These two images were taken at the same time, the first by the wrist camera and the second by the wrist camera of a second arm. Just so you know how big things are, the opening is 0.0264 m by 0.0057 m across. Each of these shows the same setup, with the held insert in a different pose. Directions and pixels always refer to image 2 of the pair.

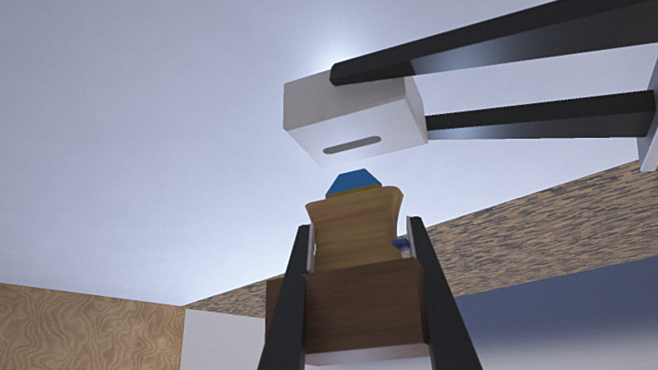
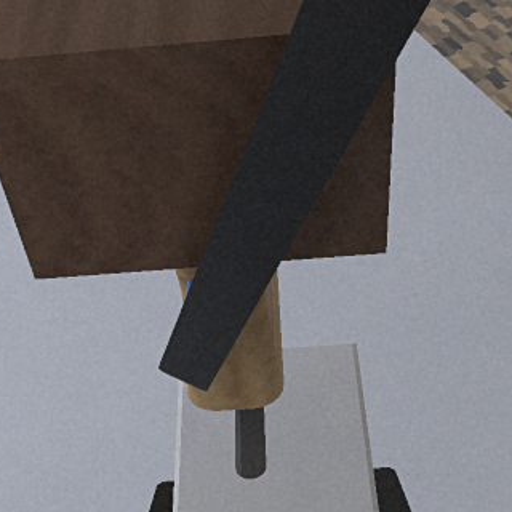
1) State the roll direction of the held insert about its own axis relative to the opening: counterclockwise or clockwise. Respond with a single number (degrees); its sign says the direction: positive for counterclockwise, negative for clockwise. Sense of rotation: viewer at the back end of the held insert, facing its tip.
0
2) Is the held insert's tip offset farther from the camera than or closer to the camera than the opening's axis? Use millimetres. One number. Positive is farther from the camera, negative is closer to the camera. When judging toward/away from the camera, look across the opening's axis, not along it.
0.6
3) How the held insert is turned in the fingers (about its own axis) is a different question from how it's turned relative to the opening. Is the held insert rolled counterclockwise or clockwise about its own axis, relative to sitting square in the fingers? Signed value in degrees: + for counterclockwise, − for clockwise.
18
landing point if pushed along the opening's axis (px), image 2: (247, 421)

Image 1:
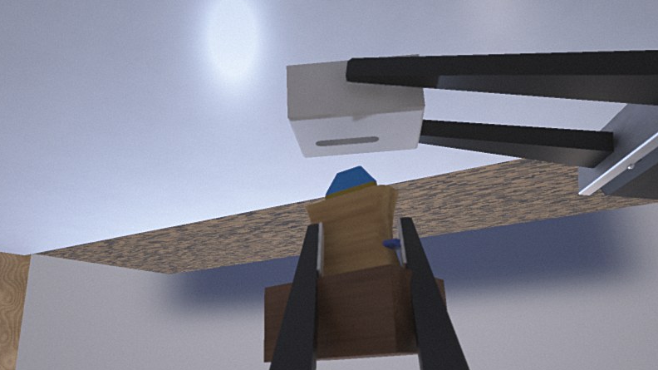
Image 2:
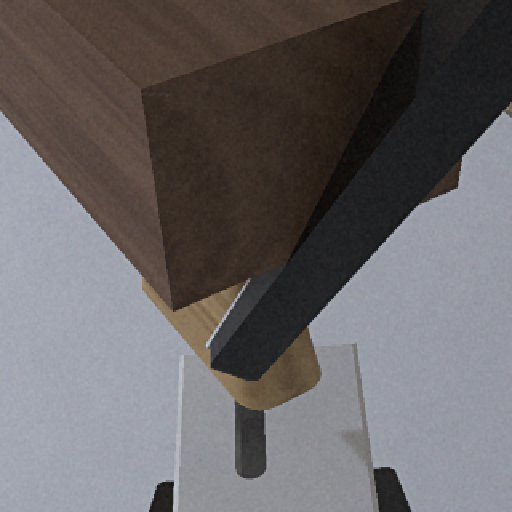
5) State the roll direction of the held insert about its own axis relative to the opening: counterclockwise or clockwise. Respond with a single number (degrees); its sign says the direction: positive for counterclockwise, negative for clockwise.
31
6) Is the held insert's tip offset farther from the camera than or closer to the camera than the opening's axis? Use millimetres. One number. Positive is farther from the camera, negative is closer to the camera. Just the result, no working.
0.3
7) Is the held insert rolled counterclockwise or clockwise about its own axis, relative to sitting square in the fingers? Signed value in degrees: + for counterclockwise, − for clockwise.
31
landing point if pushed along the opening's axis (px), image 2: (237, 423)

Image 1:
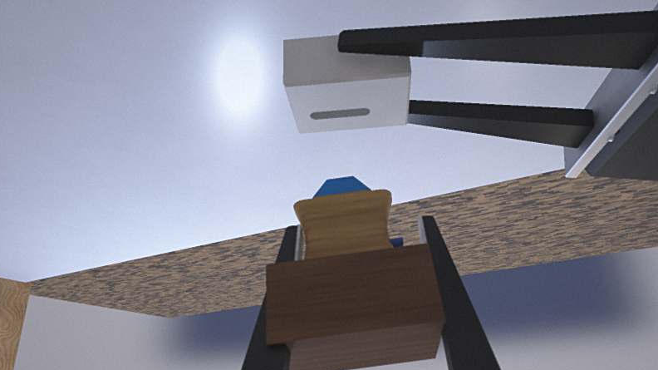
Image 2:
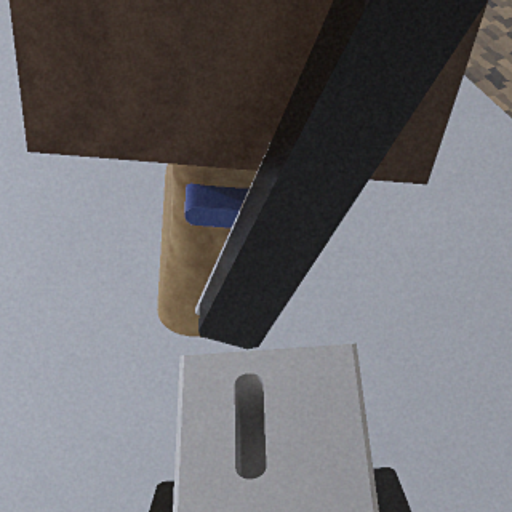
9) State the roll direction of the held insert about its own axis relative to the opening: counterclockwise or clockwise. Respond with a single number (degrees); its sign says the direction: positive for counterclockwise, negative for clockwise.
0
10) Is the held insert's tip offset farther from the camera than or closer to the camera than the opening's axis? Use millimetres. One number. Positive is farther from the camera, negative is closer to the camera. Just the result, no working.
2.2
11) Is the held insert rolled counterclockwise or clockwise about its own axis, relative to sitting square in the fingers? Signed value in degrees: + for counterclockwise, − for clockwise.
0
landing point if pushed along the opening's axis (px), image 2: (224, 418)

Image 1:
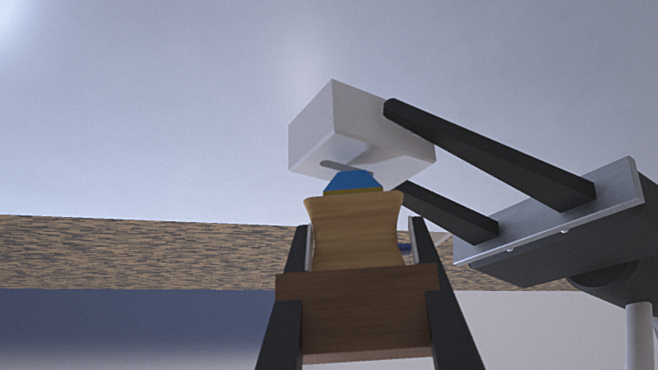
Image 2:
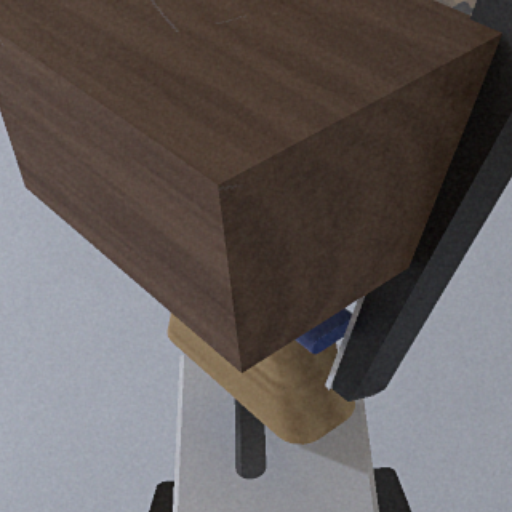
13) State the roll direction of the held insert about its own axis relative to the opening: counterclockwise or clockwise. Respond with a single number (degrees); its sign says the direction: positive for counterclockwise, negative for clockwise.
38
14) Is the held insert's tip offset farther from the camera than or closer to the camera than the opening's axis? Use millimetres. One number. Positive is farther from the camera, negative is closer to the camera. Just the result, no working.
-0.3
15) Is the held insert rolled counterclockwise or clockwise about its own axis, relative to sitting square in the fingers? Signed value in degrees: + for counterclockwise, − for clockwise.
0
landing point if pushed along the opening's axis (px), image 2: (262, 423)

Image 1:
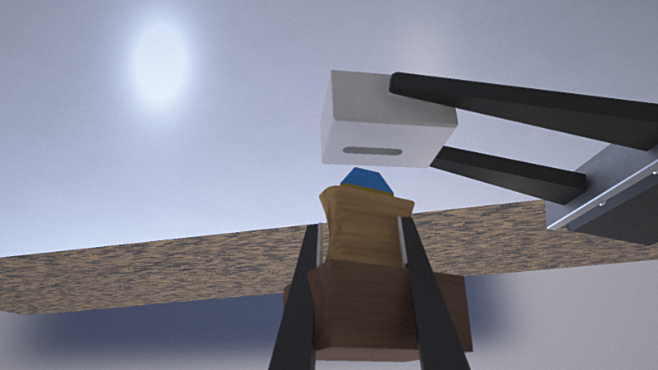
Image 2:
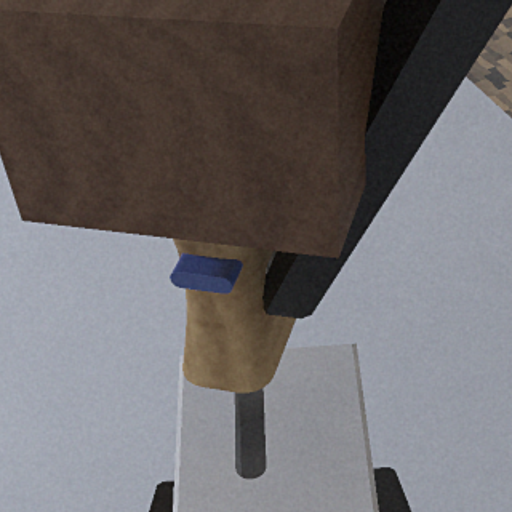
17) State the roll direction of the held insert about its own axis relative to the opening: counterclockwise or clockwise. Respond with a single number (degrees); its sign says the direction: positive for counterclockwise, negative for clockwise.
-18
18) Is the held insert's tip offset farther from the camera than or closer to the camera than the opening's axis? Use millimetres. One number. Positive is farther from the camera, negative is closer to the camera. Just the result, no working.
4.0
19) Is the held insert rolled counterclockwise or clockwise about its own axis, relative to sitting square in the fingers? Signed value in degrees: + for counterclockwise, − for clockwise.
-32
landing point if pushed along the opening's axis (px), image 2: (264, 406)
